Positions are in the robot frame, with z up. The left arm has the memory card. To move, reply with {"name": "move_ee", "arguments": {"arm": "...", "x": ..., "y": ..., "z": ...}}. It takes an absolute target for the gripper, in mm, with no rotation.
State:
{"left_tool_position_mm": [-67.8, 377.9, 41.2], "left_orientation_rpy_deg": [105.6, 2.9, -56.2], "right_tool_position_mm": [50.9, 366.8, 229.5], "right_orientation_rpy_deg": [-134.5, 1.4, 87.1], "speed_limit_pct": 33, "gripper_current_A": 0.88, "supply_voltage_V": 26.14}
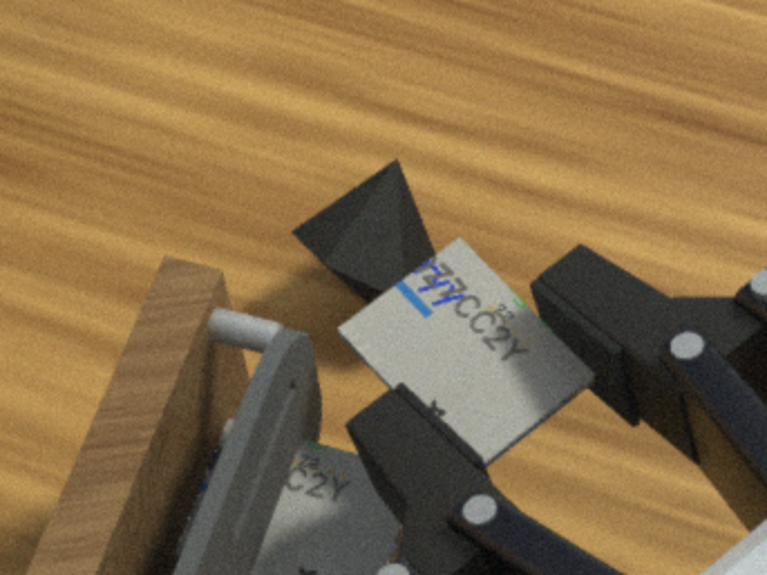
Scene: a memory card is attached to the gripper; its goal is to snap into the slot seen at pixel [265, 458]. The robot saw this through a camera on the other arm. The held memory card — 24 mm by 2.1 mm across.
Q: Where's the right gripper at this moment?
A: [50.9, 366.8, 229.5]
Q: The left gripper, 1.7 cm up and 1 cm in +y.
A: {"name": "move_ee", "arguments": {"arm": "left", "x": -67.8, "y": 387.9, "z": 58.2}}
